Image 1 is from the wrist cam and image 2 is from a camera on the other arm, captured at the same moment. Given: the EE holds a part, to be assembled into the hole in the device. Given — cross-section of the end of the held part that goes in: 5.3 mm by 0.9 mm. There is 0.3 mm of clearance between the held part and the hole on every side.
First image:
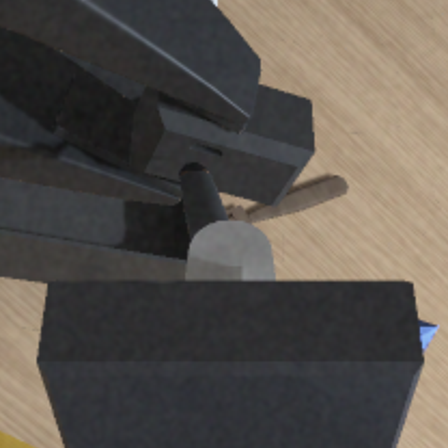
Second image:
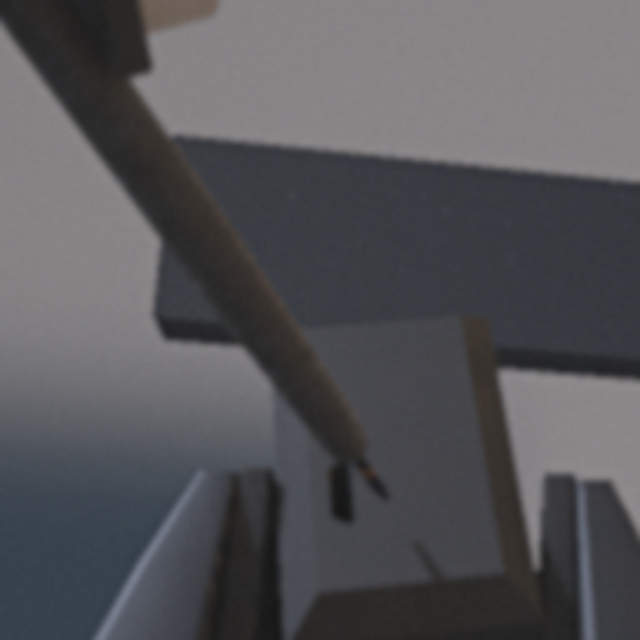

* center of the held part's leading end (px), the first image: (192, 163)
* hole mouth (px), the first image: (207, 150)
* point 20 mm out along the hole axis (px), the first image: (205, 239)
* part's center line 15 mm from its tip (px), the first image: (203, 205)
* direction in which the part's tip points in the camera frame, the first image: [-0.16, -0.53, 0.83]
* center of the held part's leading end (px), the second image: (380, 490)
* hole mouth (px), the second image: (341, 491)
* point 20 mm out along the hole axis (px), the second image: (310, 253)
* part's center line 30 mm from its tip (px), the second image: (122, 129)
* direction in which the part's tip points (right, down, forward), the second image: [0.32, 0.57, 0.76]
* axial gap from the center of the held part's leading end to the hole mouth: 1.8 mm
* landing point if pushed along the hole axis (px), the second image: (382, 508)
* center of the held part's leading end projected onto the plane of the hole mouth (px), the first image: (192, 156)
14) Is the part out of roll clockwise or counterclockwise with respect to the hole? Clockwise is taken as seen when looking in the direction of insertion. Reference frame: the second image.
counterclockwise
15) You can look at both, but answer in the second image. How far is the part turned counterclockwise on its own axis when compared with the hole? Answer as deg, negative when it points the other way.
20
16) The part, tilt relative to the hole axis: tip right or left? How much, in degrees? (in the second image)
right, 22 degrees
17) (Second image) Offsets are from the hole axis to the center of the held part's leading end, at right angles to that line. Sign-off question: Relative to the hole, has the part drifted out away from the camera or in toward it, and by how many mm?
In toward the camera, 1.9 mm
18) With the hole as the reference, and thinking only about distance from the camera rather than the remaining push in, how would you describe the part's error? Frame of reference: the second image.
Closer to the camera than the target
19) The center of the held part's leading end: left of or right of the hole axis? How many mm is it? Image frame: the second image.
right, 2.6 mm
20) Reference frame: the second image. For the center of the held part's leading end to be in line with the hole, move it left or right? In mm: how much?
left, 2.6 mm
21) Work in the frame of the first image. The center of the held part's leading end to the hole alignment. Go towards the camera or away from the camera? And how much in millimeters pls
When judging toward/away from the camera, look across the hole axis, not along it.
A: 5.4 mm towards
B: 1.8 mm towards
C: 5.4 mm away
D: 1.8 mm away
B
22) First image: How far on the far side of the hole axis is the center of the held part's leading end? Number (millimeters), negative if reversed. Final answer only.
1.8
